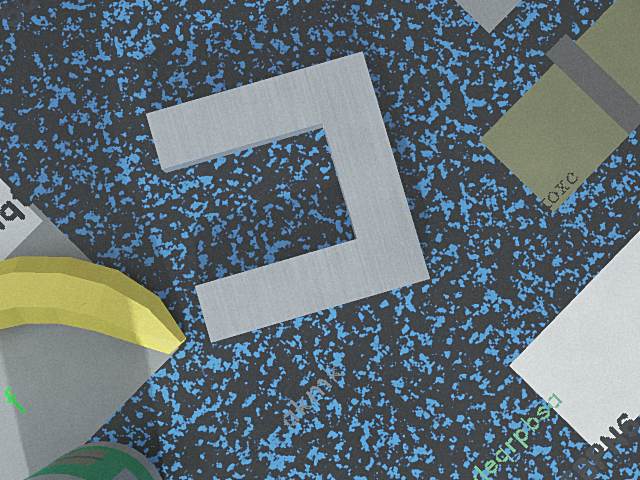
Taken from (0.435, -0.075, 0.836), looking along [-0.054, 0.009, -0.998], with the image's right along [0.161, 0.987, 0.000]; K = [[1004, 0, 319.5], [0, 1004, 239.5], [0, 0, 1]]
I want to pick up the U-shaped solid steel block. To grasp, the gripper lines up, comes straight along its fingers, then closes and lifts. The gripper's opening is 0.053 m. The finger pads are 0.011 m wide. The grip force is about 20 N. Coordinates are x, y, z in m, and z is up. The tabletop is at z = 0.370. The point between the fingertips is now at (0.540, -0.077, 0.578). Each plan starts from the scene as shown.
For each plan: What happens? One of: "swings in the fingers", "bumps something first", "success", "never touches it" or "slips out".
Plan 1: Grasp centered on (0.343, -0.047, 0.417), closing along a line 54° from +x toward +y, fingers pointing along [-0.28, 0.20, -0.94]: never touches it
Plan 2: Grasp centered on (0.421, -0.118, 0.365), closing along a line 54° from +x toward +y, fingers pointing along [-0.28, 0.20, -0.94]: bumps something first
